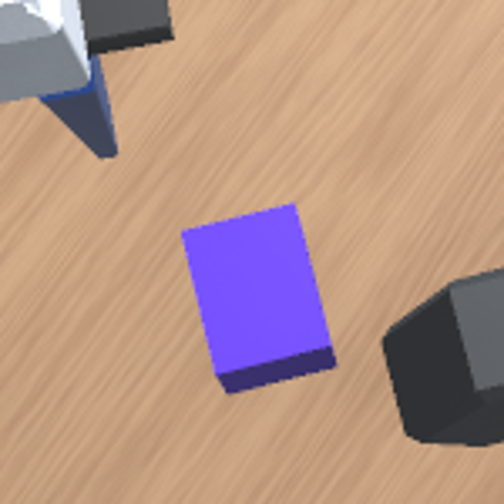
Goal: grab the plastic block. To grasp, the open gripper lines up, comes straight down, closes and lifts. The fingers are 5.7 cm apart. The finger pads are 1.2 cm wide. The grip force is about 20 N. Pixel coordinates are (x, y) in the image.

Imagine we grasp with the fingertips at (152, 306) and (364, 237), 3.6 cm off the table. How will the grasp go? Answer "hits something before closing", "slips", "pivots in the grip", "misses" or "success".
misses
